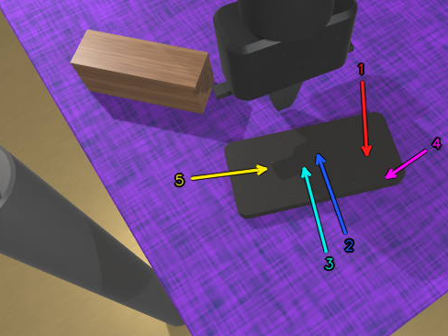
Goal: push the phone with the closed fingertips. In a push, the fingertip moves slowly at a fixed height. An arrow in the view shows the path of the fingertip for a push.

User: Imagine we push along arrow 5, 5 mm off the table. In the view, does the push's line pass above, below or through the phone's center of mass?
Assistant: Through it

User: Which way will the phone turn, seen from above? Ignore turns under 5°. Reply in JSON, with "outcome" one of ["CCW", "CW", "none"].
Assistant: {"outcome": "none"}
